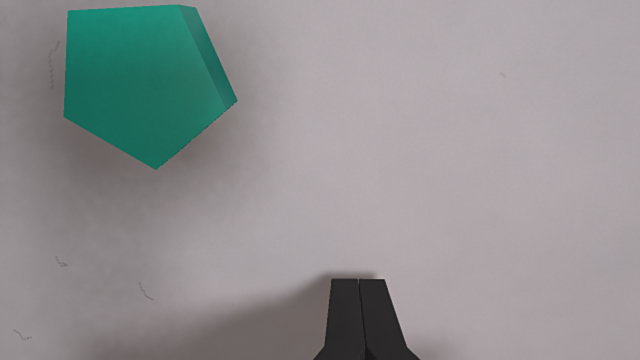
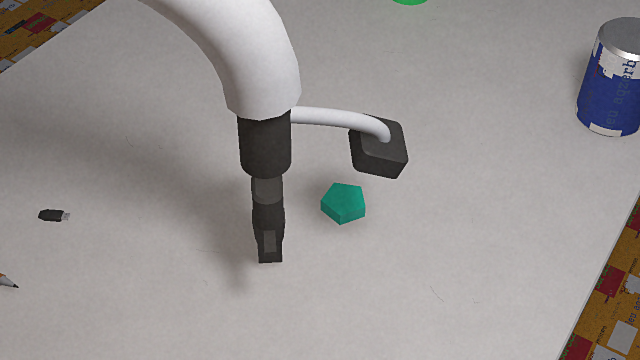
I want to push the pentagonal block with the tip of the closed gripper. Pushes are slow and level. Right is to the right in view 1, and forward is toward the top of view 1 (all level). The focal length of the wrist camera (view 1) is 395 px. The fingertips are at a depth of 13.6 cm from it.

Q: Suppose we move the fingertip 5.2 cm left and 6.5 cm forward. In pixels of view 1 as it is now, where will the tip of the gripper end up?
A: (183, 117)

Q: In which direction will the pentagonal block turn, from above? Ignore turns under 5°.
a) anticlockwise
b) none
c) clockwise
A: b
